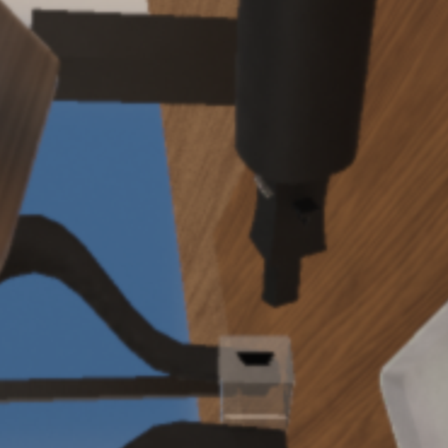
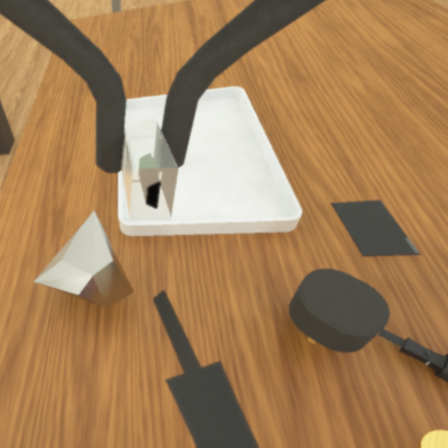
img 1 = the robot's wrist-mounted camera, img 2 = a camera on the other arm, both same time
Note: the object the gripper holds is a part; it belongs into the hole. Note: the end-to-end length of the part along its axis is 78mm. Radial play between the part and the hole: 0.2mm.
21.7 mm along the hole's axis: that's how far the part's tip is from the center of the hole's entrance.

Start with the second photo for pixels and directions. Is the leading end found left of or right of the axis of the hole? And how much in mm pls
Left, 2.6 mm
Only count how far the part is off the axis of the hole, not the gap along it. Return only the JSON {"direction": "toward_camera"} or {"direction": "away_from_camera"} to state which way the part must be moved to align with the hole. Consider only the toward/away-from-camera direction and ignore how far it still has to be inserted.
{"direction": "toward_camera"}
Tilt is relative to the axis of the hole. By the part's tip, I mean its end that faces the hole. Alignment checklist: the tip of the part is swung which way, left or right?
left
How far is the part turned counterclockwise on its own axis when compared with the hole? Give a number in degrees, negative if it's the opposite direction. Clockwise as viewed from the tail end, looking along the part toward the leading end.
22.0
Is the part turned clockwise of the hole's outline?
No.
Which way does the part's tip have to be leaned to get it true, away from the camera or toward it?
Away
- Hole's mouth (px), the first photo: (255, 358)
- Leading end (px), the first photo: (282, 299)
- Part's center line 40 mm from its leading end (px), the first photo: (300, 64)
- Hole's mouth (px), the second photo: (152, 195)
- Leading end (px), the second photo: (162, 303)
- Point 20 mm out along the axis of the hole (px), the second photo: (176, 278)
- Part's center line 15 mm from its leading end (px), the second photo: (218, 426)
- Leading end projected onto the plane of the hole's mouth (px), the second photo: (141, 209)
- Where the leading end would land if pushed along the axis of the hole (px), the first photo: (276, 369)
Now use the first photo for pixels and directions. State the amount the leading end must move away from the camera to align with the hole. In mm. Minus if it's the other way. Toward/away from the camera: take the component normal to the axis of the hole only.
1.3
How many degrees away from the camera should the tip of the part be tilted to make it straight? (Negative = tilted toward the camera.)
11.1°
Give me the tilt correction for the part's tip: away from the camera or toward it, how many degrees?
Away from the camera, 11.1°
